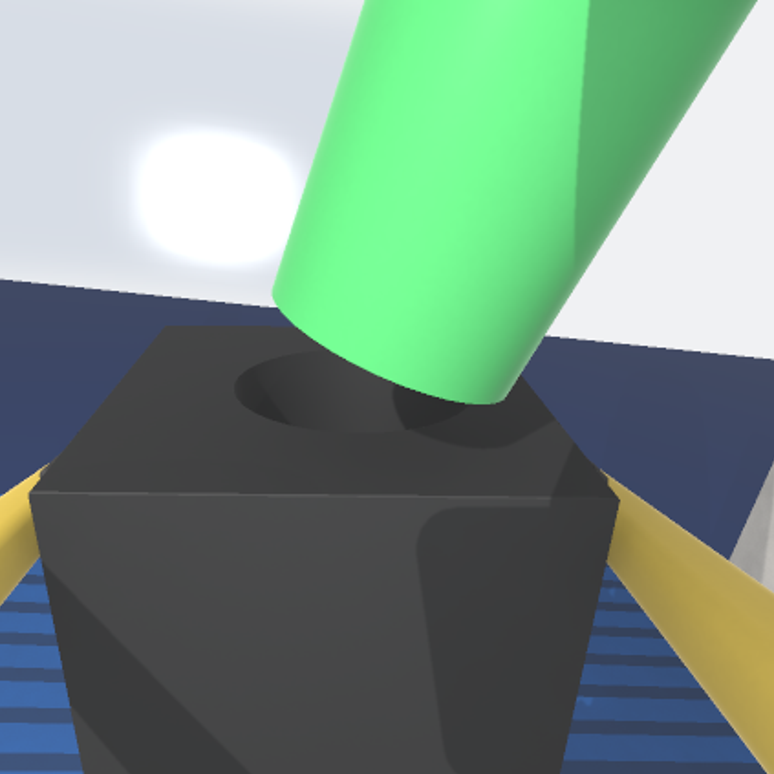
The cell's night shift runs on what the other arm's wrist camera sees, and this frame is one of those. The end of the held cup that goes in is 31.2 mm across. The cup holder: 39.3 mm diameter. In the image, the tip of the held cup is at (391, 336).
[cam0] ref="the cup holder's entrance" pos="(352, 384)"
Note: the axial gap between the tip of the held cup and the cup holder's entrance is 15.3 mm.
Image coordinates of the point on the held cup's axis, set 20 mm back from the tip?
(466, 174)
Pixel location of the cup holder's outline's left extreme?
(236, 380)
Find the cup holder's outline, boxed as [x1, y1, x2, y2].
[233, 349, 473, 432]
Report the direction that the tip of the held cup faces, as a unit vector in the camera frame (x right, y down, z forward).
[-0.37, 0.82, 0.44]
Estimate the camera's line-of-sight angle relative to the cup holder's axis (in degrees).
70
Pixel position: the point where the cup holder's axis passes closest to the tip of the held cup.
(355, 292)
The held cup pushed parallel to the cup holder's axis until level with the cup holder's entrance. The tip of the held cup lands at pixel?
(385, 448)
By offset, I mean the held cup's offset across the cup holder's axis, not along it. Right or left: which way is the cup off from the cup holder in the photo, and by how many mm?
Right, 5.1 mm
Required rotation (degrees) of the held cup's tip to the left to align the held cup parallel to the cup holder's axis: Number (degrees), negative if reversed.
-21
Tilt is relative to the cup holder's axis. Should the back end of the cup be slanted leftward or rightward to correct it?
It should be slanted leftward.
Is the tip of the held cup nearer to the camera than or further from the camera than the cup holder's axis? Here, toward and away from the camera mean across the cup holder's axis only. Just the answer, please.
nearer
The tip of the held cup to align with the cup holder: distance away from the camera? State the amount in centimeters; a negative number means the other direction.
2.43
